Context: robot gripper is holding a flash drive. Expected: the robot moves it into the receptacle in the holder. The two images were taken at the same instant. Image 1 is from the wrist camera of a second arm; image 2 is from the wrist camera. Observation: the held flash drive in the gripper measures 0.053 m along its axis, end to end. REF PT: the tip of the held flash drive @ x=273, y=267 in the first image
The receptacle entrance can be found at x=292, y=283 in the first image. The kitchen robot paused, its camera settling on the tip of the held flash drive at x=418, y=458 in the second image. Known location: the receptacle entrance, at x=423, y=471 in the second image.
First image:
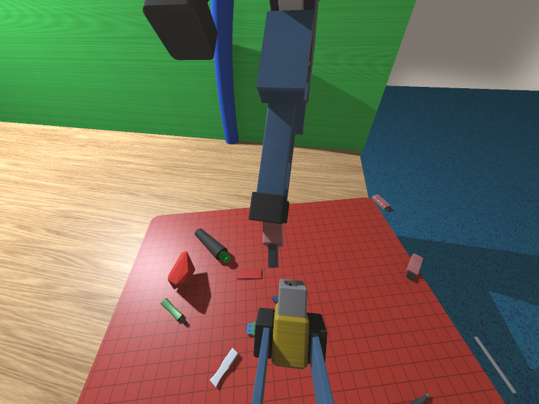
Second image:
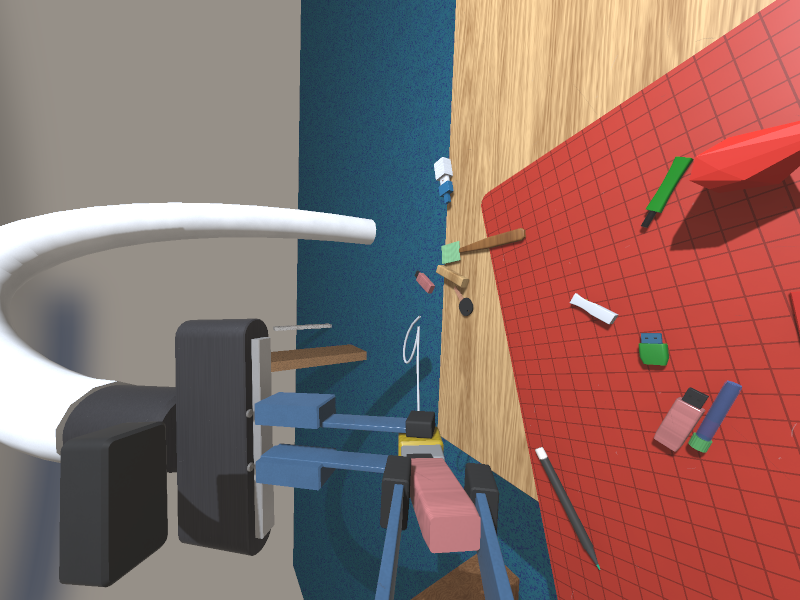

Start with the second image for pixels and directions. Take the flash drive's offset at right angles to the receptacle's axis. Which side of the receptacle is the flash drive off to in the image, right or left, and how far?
Left, 1 mm

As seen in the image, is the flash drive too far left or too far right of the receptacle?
Too far left

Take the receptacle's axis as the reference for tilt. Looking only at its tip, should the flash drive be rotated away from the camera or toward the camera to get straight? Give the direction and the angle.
Toward the camera, 4.0°

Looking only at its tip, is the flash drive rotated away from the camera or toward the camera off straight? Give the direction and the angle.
Away from the camera, 4.0°

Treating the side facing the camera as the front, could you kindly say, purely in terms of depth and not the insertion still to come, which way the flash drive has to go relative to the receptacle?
Toward the back

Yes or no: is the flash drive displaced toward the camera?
Yes

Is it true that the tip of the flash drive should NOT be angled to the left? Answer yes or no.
yes

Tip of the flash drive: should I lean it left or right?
Right.

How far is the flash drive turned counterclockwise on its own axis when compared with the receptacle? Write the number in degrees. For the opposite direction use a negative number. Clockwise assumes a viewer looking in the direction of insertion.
-4.3

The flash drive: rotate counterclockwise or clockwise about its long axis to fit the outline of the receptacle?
counterclockwise

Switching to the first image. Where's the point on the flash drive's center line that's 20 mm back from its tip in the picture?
x=273, y=231

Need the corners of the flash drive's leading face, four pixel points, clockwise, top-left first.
x=268, y=267, x=276, y=267, x=278, y=267, x=270, y=267

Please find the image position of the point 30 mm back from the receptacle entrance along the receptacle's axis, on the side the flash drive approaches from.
x=295, y=229

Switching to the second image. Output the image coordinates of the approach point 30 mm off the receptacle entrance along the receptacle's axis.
x=429, y=514

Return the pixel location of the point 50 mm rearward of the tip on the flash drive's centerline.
x=452, y=526

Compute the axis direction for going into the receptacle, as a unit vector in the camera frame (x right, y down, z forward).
[0.00, 0.02, 1.00]

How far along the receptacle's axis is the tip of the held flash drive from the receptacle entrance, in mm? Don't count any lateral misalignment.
8 mm

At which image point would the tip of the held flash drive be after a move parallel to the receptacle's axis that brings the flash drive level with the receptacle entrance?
x=417, y=450

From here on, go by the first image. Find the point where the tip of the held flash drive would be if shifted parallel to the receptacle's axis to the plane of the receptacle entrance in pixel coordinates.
x=272, y=282

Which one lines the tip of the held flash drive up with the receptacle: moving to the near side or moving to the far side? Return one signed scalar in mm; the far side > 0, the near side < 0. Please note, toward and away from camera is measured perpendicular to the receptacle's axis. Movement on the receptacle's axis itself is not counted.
+3

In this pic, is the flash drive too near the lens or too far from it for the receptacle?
Too near
